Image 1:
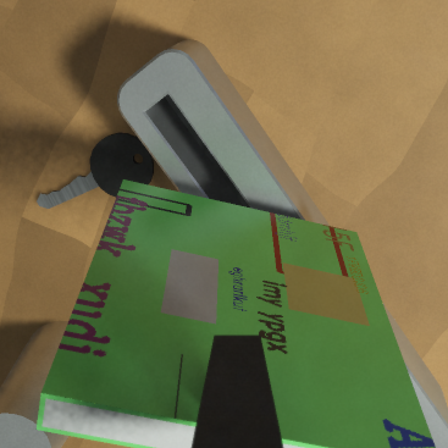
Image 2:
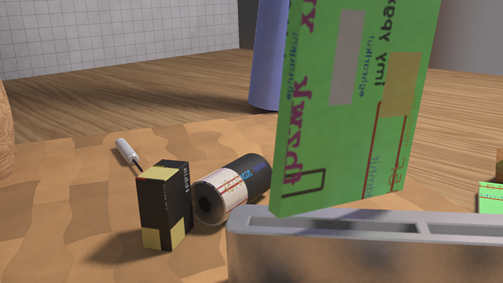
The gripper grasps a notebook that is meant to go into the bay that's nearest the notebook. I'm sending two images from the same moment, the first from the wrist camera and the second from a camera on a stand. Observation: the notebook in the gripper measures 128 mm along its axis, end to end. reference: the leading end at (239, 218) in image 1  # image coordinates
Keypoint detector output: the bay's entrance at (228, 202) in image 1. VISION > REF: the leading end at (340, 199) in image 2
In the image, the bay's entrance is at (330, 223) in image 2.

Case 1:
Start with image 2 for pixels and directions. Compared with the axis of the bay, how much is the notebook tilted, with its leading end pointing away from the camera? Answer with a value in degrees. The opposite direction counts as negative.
-1.6

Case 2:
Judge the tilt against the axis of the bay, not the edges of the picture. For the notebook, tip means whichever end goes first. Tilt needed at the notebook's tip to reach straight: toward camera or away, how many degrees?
Away, 1.6°

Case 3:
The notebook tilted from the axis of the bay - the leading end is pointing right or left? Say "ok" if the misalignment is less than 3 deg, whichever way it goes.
Left

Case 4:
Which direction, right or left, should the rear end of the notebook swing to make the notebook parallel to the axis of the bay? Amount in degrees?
Left, 6.4 deg

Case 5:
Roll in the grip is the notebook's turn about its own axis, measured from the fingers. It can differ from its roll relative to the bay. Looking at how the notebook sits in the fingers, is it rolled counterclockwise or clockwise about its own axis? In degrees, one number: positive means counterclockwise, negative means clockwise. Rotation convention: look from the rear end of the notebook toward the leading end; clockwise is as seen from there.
-13.2

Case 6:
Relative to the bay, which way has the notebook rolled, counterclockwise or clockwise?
Counterclockwise

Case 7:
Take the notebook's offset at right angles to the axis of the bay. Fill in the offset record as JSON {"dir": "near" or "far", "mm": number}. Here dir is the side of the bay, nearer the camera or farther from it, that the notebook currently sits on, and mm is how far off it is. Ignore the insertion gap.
{"dir": "far", "mm": 3}

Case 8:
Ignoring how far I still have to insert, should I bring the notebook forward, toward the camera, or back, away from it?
I should bring it forward.
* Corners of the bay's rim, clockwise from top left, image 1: (144, 112), (167, 94), (305, 285), (283, 300)
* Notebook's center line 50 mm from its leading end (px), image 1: (240, 281)
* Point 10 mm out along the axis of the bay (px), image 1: (225, 210)
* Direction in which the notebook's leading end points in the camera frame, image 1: [0.00, -0.51, 0.86]
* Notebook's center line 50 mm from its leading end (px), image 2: (356, 97)
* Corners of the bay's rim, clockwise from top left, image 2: (250, 215), (415, 222), (419, 232), (247, 224)
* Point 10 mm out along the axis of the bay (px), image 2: (331, 204)
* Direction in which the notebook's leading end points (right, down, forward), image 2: [-0.08, 0.95, 0.31]
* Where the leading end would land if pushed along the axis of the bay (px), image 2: (340, 221)
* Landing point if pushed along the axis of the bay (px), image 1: (241, 208)
